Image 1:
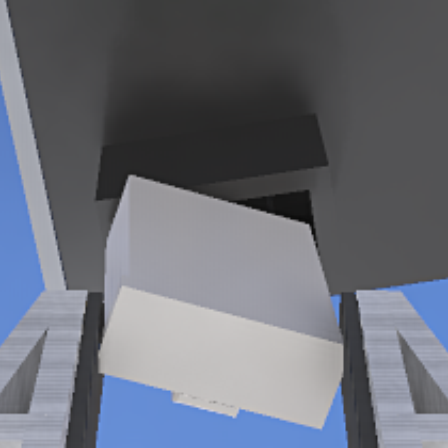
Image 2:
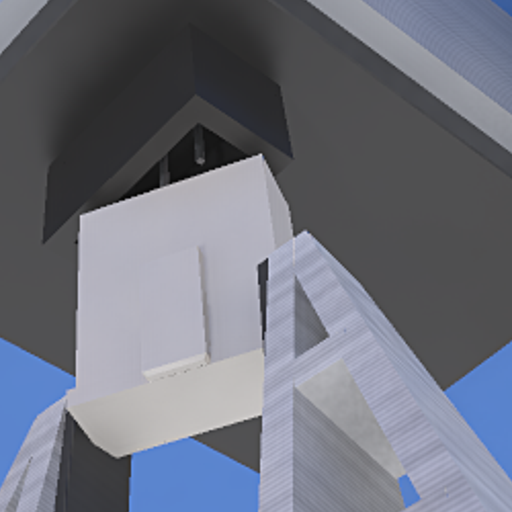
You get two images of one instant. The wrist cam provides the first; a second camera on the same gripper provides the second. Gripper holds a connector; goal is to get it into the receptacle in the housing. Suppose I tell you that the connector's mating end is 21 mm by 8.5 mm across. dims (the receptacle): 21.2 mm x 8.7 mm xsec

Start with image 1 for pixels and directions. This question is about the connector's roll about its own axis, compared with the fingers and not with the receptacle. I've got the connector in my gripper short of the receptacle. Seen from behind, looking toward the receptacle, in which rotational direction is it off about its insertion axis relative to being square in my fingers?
Clockwise
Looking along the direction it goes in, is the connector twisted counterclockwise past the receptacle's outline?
No.
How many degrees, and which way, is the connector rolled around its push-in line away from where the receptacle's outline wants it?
27.1° clockwise.
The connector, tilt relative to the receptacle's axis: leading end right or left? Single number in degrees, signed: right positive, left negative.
-2.1
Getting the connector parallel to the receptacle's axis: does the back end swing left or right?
left
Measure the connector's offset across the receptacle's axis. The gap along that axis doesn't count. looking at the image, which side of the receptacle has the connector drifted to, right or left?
left
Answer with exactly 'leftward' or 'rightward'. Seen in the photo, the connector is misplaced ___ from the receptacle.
leftward
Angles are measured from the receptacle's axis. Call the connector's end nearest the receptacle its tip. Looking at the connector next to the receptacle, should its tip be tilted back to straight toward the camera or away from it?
Its tip should be tilted back toward the camera.
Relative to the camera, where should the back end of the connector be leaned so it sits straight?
Away from the camera
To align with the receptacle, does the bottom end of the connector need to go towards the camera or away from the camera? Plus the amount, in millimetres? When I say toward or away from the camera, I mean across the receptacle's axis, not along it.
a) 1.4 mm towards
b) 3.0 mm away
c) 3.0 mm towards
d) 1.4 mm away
d
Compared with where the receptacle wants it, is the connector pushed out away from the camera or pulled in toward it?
Pulled in
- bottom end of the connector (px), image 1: [208, 232]
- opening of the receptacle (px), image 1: [221, 238]
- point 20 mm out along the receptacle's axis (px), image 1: [228, 341]
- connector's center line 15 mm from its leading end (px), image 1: [216, 300]
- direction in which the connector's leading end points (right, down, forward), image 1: [-0.07, -0.24, 0.97]
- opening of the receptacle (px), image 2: [165, 203]
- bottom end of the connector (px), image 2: [184, 209]
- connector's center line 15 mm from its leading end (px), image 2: [191, 314]
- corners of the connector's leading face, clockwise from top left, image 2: [79, 213], [261, 151], [288, 205], [112, 263]
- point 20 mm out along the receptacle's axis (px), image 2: [171, 338]
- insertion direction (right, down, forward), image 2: [-0.05, -0.57, 0.82]
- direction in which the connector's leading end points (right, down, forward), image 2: [-0.05, -0.61, 0.79]
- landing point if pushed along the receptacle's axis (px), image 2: [184, 203]
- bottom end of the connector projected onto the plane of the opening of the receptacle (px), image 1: [207, 227]
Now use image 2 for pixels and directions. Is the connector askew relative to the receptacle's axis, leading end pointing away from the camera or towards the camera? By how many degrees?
3.3° towards
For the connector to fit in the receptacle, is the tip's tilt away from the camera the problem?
No
